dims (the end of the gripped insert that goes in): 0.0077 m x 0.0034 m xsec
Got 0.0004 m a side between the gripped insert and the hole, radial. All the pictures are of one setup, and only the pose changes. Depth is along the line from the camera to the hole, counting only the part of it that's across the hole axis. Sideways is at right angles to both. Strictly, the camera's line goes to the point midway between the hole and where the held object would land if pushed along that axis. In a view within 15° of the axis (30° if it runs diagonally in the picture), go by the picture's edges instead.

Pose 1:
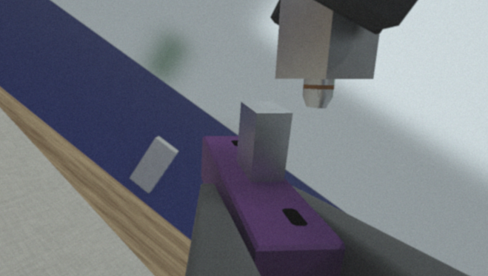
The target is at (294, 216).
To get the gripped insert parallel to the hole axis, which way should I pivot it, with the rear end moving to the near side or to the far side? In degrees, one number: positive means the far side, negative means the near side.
-6
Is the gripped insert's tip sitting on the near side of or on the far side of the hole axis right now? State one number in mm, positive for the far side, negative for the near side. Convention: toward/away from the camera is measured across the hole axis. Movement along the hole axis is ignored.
0.7
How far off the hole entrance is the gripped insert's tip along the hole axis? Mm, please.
29.1 mm

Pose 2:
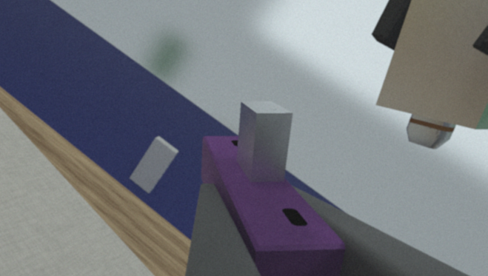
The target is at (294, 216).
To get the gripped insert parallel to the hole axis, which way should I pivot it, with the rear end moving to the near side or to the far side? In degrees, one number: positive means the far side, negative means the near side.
-4
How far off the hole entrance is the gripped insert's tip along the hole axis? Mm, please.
22.3 mm

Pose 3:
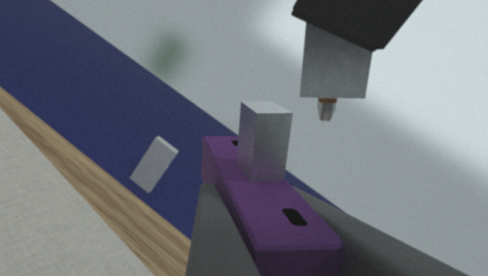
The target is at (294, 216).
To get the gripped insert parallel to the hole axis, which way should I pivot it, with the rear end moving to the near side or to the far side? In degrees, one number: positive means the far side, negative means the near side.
3
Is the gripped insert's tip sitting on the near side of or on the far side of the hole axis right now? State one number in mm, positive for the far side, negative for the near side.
-2.4
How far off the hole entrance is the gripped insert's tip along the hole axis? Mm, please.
27.5 mm

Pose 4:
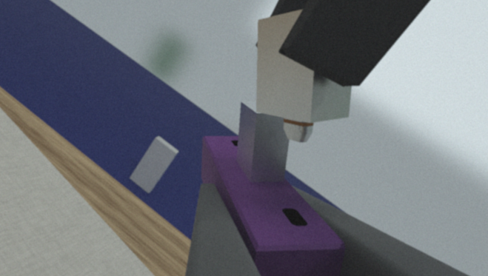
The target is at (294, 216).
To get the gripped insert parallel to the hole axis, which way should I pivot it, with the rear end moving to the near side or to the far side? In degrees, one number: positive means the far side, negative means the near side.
-2
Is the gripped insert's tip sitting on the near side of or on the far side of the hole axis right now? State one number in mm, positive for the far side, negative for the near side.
2.1
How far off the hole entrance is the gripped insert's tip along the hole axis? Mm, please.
20.3 mm

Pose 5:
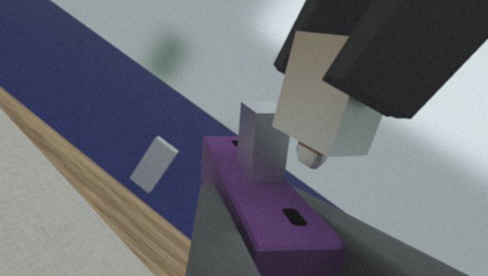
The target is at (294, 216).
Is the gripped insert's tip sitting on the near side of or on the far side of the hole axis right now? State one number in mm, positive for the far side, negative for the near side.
-0.9
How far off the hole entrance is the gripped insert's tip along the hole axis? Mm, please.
15.4 mm

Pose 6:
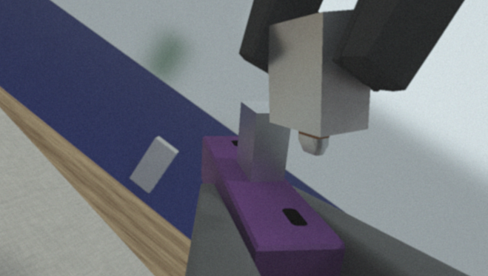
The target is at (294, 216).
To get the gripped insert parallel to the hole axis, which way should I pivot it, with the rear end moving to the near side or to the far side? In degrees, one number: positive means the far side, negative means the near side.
-1
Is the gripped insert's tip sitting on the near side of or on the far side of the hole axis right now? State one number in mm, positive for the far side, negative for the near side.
-2.6
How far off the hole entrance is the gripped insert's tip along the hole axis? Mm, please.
19.1 mm

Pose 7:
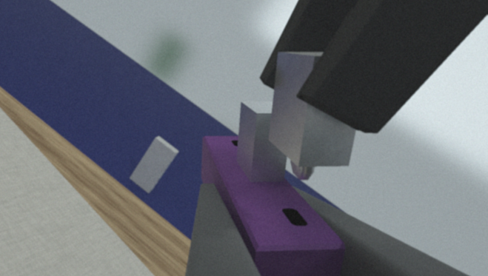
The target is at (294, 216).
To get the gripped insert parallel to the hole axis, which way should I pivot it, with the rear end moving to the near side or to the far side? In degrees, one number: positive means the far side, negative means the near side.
0
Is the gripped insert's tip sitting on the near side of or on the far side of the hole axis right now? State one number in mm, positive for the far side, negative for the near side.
0.0
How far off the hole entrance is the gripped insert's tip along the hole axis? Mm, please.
11.7 mm

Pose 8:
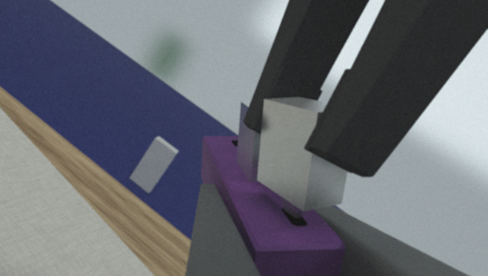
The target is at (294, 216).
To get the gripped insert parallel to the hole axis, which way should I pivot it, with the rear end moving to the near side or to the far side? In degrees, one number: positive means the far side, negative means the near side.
-1
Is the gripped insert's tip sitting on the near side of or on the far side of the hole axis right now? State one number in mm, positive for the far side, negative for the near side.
1.4
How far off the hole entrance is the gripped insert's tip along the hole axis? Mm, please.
0.2 mm
